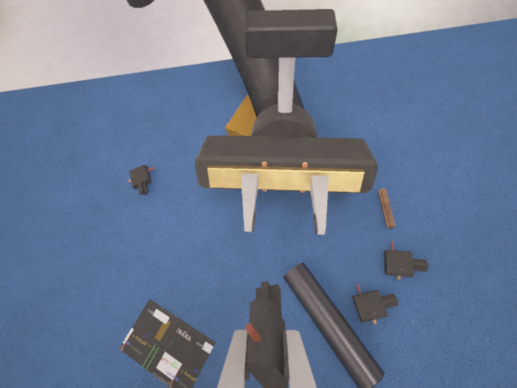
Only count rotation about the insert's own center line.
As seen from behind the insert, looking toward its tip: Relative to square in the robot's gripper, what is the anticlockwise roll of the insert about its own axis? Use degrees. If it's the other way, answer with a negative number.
+19
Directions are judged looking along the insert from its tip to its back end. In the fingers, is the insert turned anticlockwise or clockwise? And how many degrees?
19 degrees clockwise
